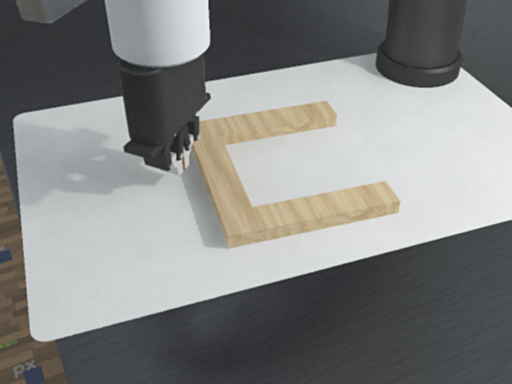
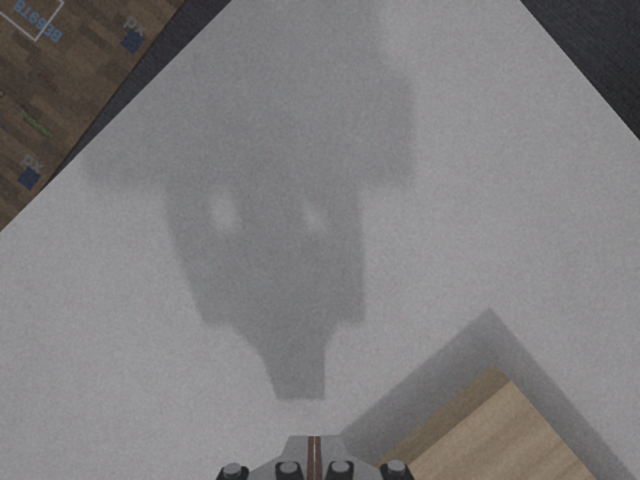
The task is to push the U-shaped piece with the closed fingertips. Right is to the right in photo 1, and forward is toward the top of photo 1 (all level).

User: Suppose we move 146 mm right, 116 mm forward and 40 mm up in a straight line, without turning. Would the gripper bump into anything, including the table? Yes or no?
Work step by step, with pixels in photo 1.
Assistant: Path of the gripper's tip: (174, 167) to (340, 57)
Height above the table: 15 mm to 55 mm
Nothing is in the way.
Answer: No
